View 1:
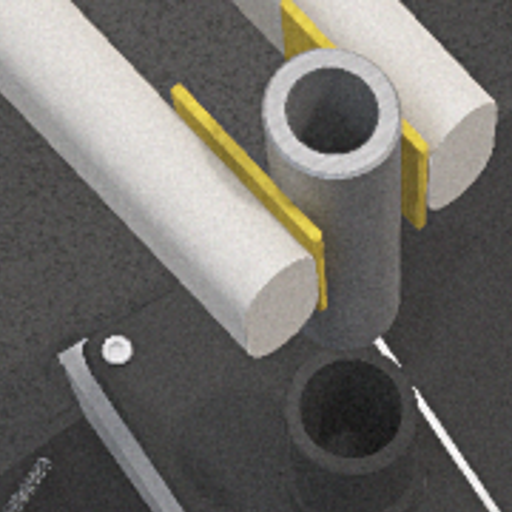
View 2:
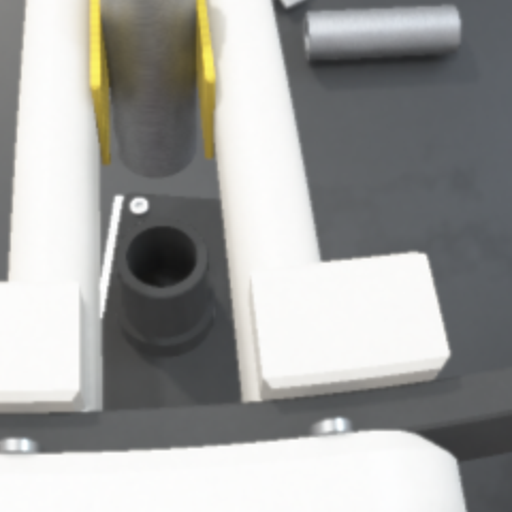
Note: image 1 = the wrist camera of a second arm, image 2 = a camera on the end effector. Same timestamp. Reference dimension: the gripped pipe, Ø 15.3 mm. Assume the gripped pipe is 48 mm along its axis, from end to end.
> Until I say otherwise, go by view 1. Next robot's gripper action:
It's lined up and straight, so push it straight in.
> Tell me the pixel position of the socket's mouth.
[351, 408]
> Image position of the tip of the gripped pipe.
[342, 295]
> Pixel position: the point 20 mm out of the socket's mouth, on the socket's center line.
[348, 360]
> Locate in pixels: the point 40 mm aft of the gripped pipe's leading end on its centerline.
[334, 149]
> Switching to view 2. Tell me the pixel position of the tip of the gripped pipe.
[156, 145]
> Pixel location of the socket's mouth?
[161, 256]
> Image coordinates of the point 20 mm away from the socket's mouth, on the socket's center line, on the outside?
[158, 210]
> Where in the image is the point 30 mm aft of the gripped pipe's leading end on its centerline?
[150, 37]
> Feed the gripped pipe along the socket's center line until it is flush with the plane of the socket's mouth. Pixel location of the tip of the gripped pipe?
[163, 256]
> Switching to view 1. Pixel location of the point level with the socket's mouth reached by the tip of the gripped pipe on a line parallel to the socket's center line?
[349, 410]
